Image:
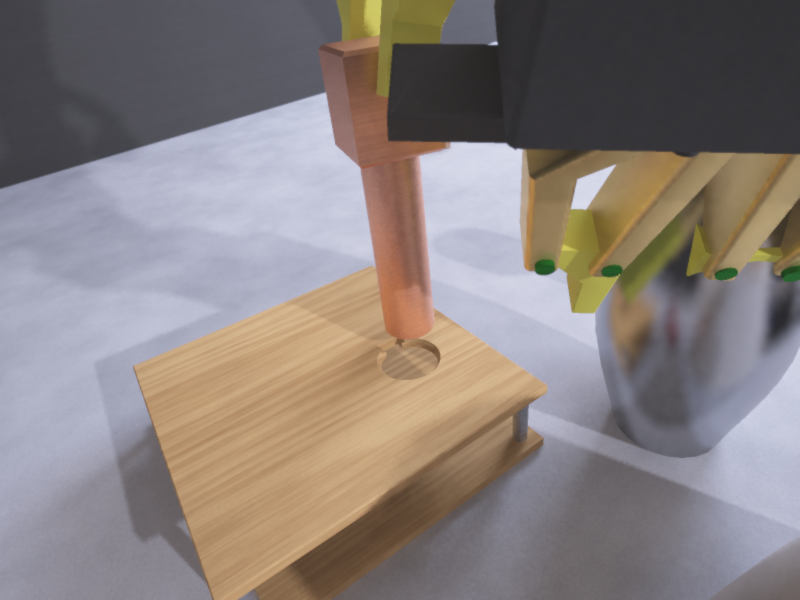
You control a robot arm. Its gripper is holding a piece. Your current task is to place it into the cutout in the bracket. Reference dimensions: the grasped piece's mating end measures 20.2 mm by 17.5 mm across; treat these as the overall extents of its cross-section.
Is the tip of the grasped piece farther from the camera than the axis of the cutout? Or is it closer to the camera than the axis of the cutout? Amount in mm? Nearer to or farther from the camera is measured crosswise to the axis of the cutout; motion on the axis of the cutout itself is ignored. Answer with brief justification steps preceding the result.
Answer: Tip at (409, 325), cutout at (408, 358)
Gap along the axis ≈ 6.5 mm
Pushed straight in, it lands at (411, 340)
Its miss has a component of 17.5 px farther from the camera
Scale that way ≈ 1.81 px/mm
Offset = 17.5 / 1.81 = 9.7 mm
=> 9.7 mm farther
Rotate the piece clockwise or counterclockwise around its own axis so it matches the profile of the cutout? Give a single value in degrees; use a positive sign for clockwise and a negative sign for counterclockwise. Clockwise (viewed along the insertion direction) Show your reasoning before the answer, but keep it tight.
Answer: Across its tip, its midline runs from (388, 332) to (430, 318)
Matched to the cutout, that would run from (391, 334) to (427, 316)
So it's rolled about 13° clockwise
=> -13
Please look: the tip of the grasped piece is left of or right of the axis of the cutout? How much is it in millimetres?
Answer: 1.8 mm right
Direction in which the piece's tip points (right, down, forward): [0.11, 0.83, 0.54]
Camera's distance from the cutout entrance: 17.1 cm
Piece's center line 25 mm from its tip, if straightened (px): (402, 263)
